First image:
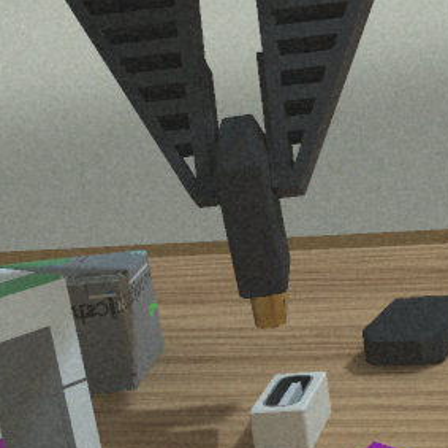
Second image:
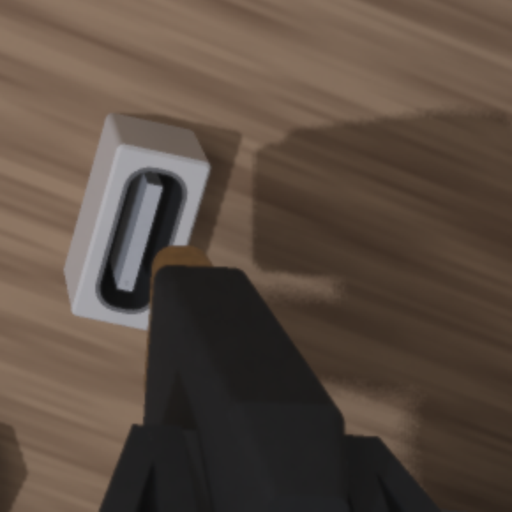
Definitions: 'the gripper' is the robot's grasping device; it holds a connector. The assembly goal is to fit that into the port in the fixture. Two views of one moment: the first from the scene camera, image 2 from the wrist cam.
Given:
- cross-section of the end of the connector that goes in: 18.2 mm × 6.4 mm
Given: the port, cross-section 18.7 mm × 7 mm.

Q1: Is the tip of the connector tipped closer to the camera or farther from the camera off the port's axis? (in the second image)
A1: Farther

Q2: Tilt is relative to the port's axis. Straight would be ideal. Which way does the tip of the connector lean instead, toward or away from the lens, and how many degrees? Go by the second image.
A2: Away from the lens, 6°

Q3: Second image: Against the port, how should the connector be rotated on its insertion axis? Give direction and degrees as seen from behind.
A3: Clockwise 10°

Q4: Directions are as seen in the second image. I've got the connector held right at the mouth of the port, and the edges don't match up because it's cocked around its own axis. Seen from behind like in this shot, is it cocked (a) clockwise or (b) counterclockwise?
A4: b

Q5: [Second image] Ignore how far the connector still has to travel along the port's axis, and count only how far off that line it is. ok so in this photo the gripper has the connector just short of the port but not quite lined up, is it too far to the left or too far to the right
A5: too far to the right

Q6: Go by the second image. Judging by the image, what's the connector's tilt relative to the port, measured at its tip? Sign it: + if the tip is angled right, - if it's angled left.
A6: -4°

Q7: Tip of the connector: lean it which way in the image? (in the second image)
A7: Right
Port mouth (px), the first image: (288, 390)
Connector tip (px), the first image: (272, 311)
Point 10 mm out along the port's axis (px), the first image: (281, 345)
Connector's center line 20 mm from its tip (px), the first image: (254, 219)
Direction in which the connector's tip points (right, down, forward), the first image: [0.13, 0.88, 0.46]
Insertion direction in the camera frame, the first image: [0.11, 0.94, 0.34]
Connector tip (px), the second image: (176, 326)
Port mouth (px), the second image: (140, 241)
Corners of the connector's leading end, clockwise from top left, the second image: (153, 243), (211, 245), (199, 408), (141, 406)
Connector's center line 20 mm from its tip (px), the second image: (228, 430)
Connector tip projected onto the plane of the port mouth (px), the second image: (147, 240)
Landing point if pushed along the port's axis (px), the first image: (284, 391)
